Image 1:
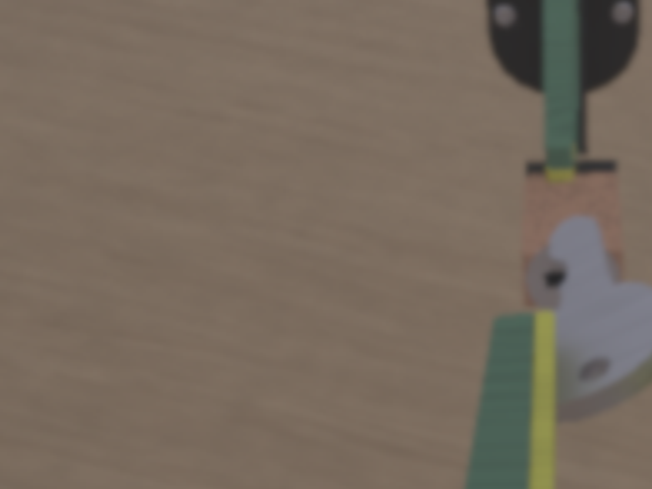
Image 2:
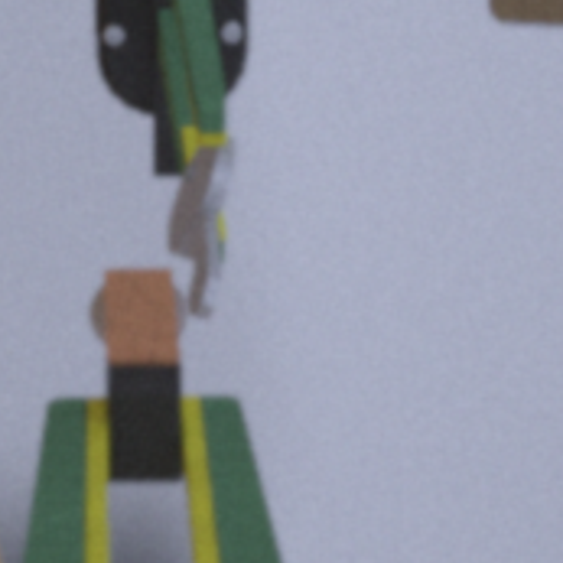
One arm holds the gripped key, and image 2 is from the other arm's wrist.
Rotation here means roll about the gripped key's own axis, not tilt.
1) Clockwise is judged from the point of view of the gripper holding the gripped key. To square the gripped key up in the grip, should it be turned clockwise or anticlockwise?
clockwise
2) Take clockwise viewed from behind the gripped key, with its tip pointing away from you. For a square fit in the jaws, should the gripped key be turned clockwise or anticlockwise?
clockwise
